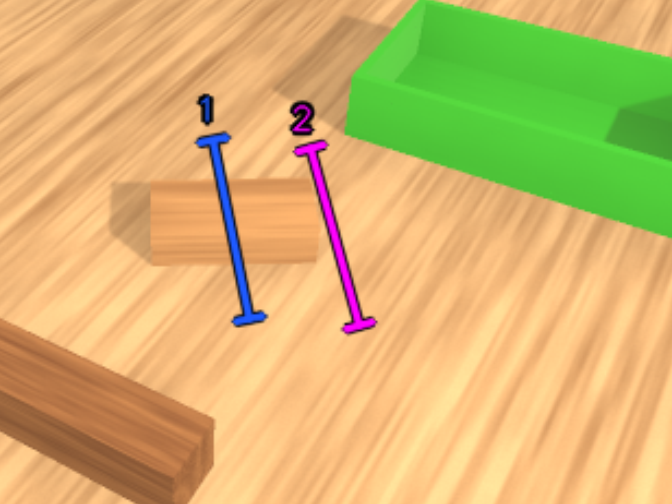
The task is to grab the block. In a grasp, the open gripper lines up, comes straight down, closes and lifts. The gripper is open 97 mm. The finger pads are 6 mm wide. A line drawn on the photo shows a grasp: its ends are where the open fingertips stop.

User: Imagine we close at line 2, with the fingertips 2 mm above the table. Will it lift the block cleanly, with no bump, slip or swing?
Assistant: No.
